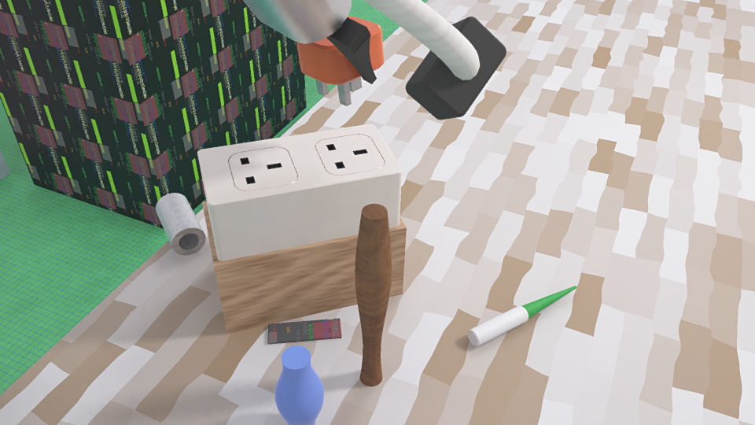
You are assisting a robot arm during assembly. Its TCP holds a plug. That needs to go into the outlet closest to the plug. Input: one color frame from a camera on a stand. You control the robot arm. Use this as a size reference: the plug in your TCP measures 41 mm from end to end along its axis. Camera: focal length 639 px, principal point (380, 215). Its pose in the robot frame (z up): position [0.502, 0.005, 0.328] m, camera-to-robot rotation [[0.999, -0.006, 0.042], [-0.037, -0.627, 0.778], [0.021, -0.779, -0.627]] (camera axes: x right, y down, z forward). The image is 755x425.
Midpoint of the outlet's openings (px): (349, 153)
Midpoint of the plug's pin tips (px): (346, 93)
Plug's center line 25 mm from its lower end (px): (341, 55)
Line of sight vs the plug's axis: 65°
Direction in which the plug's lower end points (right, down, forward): [0.08, 0.80, 0.59]
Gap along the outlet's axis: 41.7 mm
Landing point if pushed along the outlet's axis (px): (346, 150)

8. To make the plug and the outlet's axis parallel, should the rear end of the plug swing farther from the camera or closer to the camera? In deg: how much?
Closer, 3°

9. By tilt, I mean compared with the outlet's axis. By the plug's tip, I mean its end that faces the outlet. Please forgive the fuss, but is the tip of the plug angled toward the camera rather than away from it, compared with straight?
Yes

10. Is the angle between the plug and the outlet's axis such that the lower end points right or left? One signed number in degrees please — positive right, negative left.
6

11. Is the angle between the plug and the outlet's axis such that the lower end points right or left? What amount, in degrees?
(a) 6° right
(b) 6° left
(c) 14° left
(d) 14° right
a

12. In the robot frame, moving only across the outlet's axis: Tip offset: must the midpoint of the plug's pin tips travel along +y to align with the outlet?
No

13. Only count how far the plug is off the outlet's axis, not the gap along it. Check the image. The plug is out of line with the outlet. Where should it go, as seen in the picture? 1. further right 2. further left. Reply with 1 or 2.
1

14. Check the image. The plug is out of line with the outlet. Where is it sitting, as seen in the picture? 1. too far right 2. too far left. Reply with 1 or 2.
2

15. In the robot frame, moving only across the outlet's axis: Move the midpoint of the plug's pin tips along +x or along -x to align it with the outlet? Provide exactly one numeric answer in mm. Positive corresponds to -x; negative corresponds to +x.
-1.6

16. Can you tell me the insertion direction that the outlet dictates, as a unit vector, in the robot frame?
[0.00, 0.00, -1.00]

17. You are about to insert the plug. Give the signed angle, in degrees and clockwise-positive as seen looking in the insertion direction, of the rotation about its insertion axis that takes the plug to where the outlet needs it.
+24°

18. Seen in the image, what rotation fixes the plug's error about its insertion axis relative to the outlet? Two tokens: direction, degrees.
clockwise 24

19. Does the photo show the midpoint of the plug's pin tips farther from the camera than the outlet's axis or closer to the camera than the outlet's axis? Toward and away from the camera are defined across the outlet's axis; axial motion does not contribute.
Farther

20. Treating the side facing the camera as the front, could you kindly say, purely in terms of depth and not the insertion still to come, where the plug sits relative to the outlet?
Behind it

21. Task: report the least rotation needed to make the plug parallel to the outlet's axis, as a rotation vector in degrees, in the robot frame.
[3, 6, 0]
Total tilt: 6°
